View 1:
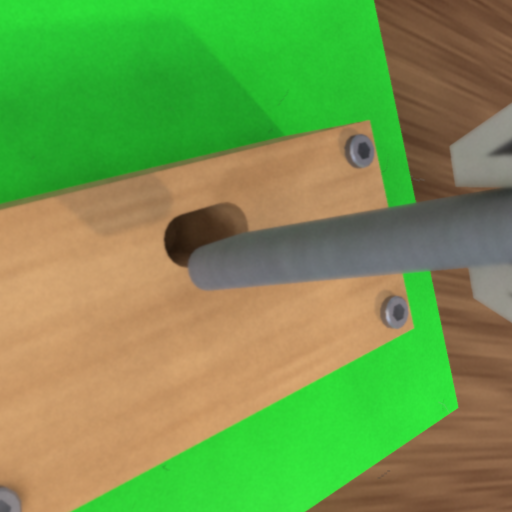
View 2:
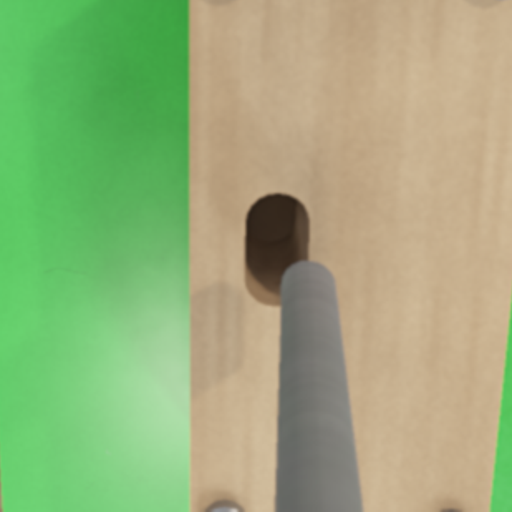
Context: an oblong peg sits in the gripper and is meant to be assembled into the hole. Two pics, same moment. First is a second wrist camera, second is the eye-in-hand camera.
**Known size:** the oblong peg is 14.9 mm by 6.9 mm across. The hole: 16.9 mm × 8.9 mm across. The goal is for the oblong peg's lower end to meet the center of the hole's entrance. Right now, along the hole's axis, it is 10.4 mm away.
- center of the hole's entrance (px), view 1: [207, 234]
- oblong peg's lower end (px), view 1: [228, 260]
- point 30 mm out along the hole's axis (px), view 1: [325, 227]
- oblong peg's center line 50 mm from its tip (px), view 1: [476, 227]
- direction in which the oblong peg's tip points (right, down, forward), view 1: [-0.70, 0.11, 0.71]
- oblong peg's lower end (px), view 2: [307, 315]
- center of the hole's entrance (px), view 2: [276, 250]
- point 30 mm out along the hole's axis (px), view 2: [290, 369]
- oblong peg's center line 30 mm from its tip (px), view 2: [313, 474]
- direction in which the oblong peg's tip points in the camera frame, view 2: [0.12, -0.23, 0.97]
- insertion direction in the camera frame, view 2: [0.05, -0.23, 0.97]
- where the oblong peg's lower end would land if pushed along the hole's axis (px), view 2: [301, 279]
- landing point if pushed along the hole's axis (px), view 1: [192, 261]

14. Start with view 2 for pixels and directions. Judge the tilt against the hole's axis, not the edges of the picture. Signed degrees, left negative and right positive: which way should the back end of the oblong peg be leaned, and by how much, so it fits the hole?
+4°

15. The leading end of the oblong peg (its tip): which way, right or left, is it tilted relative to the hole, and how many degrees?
Right, 4°

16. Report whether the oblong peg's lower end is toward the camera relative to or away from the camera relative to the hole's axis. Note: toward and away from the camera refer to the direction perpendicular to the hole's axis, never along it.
away

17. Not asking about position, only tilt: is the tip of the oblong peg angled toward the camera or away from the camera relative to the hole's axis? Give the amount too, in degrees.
away, 1°

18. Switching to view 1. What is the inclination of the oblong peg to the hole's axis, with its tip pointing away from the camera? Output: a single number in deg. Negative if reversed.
1

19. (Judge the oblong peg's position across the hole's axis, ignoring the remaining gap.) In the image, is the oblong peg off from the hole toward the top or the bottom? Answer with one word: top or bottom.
bottom

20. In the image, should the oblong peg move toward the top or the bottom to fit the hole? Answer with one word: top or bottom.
top
